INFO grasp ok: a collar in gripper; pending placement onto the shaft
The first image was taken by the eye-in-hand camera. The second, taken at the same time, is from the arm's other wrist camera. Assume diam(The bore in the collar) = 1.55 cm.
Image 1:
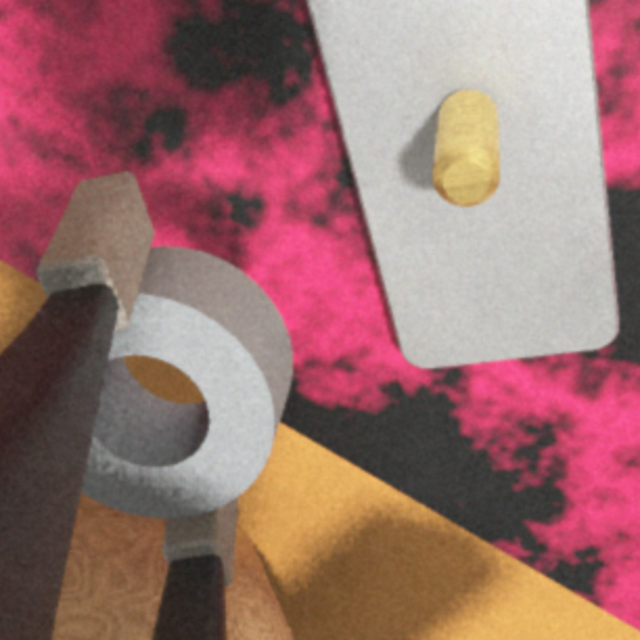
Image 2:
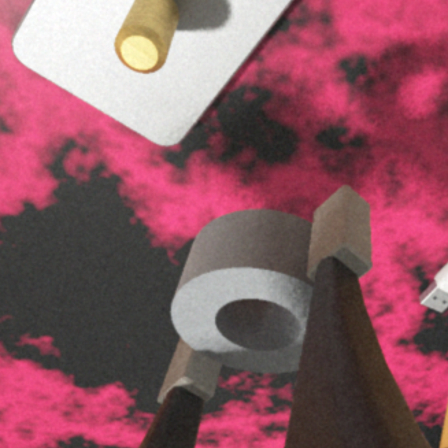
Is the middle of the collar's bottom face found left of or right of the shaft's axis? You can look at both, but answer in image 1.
Left

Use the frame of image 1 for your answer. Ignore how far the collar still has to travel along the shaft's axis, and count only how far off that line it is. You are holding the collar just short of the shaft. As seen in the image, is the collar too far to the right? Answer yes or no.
No

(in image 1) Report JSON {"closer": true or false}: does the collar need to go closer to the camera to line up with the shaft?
{"closer": true}

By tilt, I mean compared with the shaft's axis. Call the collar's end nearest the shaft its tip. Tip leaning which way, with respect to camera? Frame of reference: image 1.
Away from the camera.

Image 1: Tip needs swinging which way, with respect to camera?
Toward the camera.
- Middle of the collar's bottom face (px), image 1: (178, 353)
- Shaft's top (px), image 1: (465, 182)
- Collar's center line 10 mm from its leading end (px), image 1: (157, 391)
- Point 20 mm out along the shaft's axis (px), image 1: (463, 244)
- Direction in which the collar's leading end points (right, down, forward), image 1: [0.11, -0.43, 0.90]
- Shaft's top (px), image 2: (139, 53)
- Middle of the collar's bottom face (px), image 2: (270, 266)
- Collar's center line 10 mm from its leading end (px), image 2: (262, 304)
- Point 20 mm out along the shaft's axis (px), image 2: (123, 93)
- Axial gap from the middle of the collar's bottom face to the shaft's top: 43.0 mm
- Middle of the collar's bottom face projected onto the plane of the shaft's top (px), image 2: (268, 154)
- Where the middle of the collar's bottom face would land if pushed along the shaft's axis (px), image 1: (247, 200)

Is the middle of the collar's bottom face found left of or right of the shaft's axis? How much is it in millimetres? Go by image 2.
32.1 mm right

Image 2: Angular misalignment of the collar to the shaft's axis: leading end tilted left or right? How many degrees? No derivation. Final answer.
8° right

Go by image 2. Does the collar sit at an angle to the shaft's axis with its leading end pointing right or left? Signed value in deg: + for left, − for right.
-8
